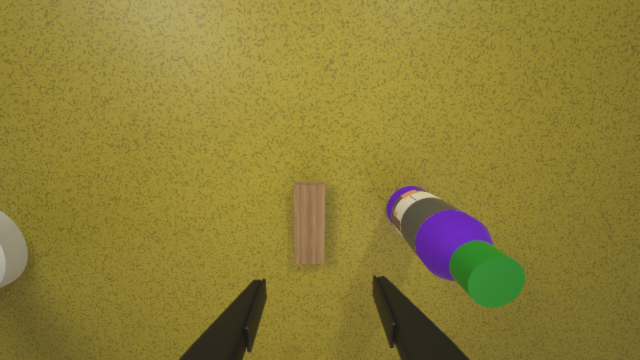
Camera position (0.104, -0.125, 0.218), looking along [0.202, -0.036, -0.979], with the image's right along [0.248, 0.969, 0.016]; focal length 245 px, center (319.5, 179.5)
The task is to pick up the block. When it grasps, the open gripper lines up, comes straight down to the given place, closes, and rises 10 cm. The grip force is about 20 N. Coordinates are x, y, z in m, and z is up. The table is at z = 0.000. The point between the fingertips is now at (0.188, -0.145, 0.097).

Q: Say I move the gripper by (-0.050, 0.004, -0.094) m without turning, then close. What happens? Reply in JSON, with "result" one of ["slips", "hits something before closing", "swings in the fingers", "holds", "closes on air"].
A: {"result": "closes on air"}

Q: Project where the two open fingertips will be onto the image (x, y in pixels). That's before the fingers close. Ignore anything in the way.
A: (275, 171) and (341, 169)
